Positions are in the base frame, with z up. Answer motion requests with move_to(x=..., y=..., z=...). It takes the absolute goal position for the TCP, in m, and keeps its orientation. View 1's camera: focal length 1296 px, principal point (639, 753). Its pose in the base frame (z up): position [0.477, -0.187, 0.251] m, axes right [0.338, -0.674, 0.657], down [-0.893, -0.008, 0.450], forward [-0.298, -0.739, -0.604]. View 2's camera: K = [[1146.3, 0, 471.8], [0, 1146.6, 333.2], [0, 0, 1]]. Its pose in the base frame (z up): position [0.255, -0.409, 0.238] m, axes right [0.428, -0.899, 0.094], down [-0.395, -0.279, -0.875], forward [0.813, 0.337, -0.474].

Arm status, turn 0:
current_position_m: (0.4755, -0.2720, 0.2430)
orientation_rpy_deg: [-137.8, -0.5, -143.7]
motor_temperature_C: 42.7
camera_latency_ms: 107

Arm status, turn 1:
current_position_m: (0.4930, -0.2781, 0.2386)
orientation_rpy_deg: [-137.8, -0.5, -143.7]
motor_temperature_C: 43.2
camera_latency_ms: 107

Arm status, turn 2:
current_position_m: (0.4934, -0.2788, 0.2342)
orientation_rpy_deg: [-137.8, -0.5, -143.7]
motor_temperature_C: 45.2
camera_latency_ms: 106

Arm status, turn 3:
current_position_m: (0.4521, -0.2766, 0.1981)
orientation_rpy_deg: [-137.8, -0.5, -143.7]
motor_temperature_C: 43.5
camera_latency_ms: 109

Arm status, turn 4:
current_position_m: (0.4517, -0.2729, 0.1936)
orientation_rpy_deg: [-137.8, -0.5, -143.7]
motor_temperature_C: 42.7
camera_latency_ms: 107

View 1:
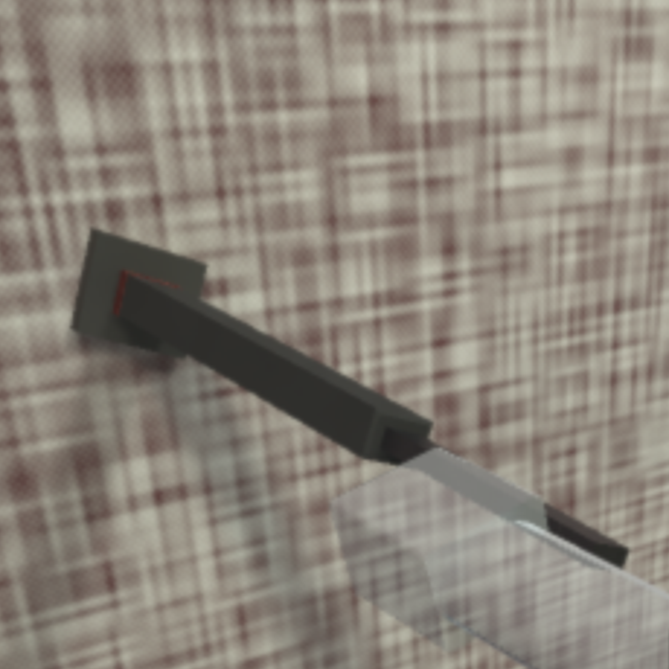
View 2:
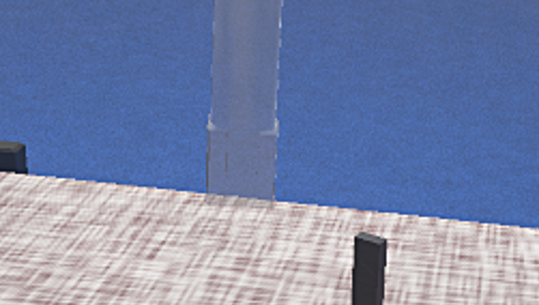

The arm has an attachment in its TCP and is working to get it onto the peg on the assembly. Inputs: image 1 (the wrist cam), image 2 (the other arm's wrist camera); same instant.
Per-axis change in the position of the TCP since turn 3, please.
(-0.0004, 0.0037, -0.0045)
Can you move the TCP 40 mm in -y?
move_to(x=0.4517, y=-0.3129, z=0.1936)
